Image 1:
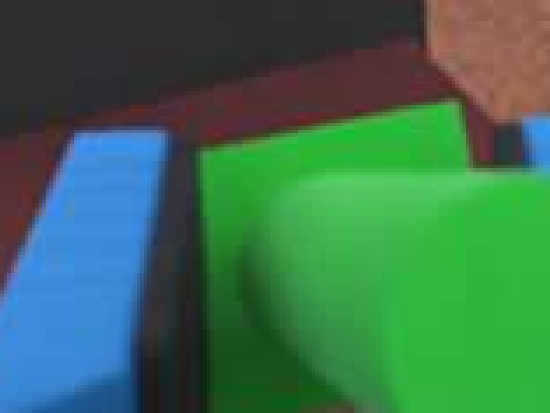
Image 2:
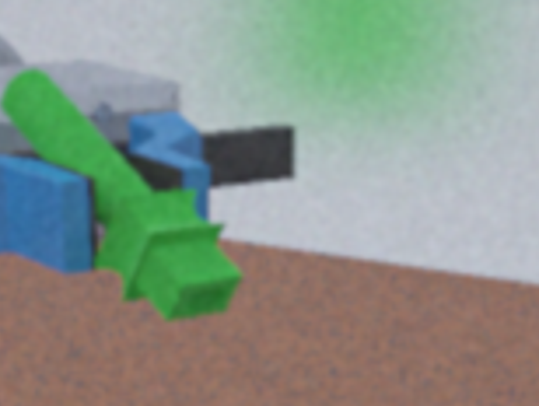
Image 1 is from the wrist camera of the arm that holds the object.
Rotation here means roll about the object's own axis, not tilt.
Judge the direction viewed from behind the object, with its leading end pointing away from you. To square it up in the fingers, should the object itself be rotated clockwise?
Yes
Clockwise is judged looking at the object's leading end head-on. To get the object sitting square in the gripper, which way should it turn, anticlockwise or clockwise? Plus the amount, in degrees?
9.8° anticlockwise
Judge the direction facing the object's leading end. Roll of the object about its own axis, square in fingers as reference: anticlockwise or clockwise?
Clockwise
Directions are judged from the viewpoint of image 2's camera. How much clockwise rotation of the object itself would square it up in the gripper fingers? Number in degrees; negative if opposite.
-9.8
